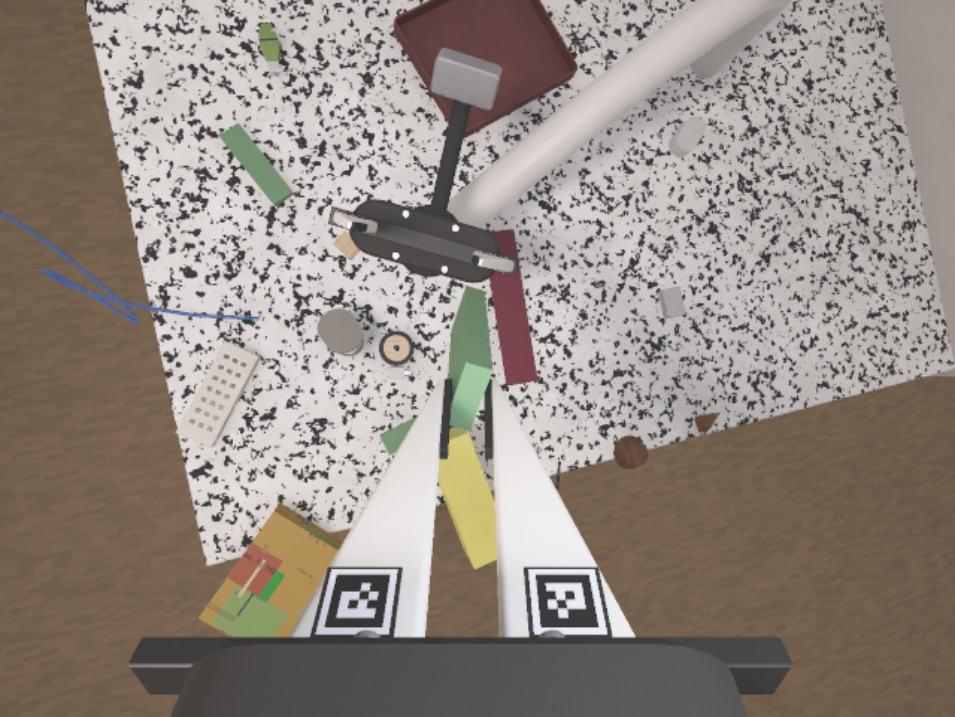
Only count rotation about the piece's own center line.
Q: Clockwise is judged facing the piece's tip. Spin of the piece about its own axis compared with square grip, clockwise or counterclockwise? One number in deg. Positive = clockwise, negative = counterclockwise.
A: -18

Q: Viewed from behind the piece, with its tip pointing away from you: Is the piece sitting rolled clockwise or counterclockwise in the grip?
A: clockwise

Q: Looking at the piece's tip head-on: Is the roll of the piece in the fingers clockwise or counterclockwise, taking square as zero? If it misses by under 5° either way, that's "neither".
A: counterclockwise

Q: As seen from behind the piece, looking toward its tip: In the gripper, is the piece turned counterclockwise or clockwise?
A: clockwise
